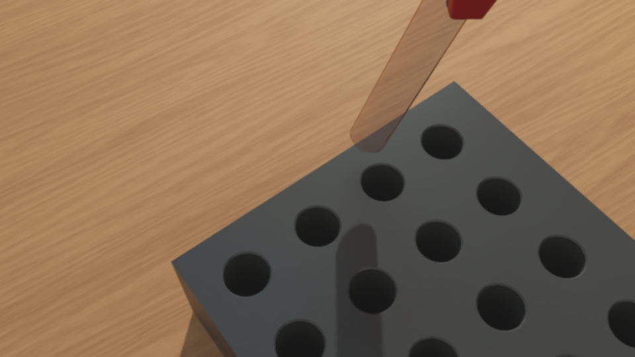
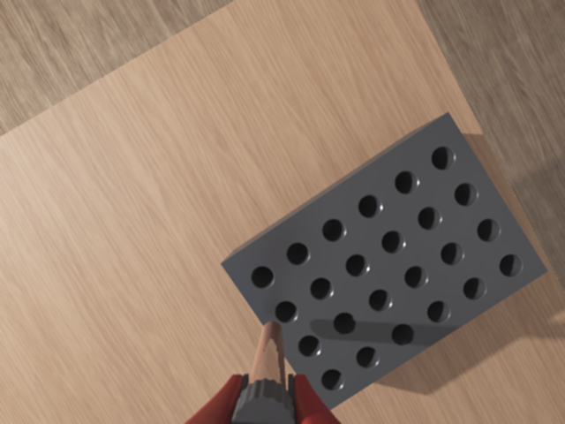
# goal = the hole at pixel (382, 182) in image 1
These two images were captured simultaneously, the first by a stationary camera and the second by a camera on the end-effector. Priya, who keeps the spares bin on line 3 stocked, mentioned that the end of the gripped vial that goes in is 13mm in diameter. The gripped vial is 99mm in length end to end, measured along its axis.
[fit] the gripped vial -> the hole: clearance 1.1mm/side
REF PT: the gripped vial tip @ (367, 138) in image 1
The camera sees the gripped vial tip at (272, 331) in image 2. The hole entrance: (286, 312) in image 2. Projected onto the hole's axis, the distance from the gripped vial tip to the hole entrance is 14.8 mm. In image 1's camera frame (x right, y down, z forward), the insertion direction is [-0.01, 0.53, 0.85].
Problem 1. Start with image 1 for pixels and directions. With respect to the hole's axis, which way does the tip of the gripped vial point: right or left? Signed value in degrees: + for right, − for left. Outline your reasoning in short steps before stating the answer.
Tip at (367, 138)
50 mm back along its center line: (427, 37)
If it were straight, that would be at (381, 33)
The difference has a component of 46.6 px right
At about 3.62 px/mm, that's 46.6 / 3.62 = 12.9 mm
Its tail end leans asin(12.9 / 50) = 15° that way, so its tip points left
Answer: -15
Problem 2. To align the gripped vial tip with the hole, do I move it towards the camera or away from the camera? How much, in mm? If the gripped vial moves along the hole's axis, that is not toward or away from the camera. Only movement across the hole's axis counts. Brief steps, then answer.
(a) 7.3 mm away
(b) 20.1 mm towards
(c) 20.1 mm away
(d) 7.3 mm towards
Image 1: tip at (367, 138), hole at (382, 182)
Image 2: tip at (272, 331), hole at (286, 312)
Let g be the gap along the axis, d the offset away from image 1's camera, and s the offset to the right in image 1
s ≈ -7.7 mm
In image 1 it looks 13.8 mm out along the axis: 0.53 g + 0.85 d + 0.03 s = 13.8
In image 2 it looks -9.1 mm across the axis (right is positive): -0.96 d + 0.27 s = -9.1
Solving: g = 14.7 mm, d = 7.3 mm
Answer: d
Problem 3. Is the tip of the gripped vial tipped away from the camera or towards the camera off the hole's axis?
towards
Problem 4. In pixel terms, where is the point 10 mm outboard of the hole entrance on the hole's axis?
(385, 166)
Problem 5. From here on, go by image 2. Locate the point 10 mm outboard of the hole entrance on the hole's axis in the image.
(286, 319)
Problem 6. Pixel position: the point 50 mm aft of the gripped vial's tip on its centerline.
(269, 360)
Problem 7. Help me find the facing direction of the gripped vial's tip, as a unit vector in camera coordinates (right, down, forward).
[-0.01, 0.22, 0.98]
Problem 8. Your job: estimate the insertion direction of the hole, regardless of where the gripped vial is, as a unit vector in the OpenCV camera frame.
[0.00, -0.05, 1.00]
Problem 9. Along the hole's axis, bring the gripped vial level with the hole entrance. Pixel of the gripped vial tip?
(273, 320)
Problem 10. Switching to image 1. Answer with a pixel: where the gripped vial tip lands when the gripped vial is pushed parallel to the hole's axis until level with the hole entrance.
(363, 161)
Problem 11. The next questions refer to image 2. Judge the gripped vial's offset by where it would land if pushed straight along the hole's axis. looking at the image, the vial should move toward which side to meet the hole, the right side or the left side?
the right side
